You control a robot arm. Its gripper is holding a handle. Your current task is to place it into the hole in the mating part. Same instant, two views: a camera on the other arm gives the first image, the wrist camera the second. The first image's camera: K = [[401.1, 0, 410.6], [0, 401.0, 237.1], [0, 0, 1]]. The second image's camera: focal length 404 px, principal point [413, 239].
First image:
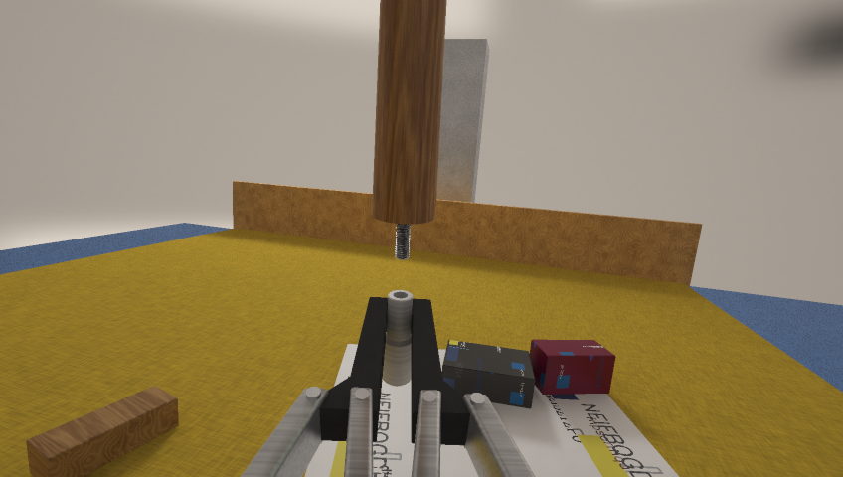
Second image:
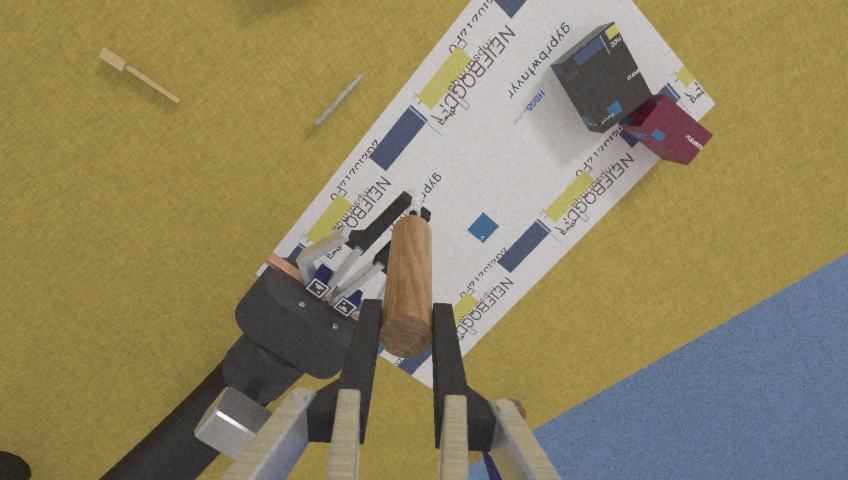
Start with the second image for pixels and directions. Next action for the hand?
It's lined up and straight, so push it straight in.
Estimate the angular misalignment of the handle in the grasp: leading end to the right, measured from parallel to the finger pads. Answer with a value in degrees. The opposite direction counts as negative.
0.0
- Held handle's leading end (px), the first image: [401, 257]
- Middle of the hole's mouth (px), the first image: [400, 295]
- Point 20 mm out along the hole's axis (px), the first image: [402, 252]
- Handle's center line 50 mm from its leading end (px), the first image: [407, 136]
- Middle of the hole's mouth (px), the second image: [413, 214]
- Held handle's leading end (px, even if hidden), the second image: [412, 222]
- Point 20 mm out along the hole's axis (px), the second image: [412, 224]
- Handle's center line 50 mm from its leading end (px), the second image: [410, 255]
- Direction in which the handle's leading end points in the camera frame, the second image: [0.02, -0.41, 0.91]
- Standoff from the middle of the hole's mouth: 17.3 mm
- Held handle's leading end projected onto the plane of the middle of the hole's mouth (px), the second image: [413, 214]
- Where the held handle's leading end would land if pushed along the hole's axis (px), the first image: [400, 294]
